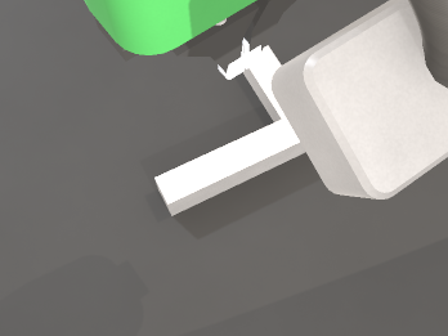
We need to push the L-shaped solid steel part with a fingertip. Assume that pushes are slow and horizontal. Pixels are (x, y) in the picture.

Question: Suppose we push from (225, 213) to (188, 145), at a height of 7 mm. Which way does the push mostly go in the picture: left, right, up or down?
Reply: up

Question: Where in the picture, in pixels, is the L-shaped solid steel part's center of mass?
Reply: (253, 135)

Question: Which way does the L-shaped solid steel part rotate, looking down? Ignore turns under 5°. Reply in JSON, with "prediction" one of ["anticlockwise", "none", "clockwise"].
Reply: {"prediction": "clockwise"}
